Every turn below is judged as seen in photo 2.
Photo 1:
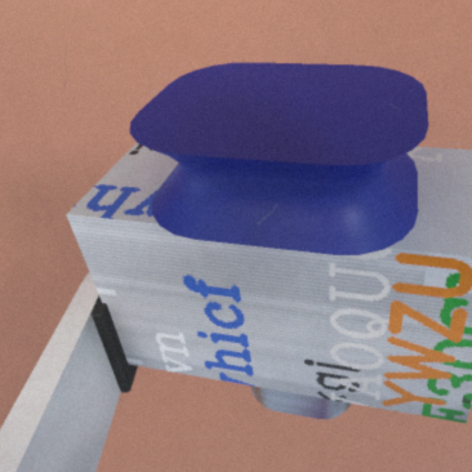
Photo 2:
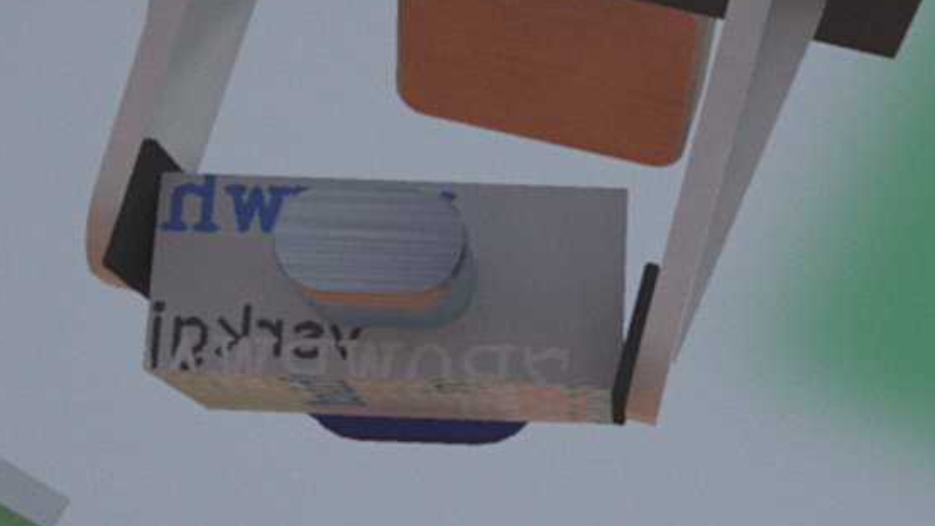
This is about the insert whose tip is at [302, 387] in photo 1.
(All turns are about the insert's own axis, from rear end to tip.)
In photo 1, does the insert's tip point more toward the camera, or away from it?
away
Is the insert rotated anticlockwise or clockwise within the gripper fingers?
anticlockwise
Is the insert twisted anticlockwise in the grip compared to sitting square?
yes
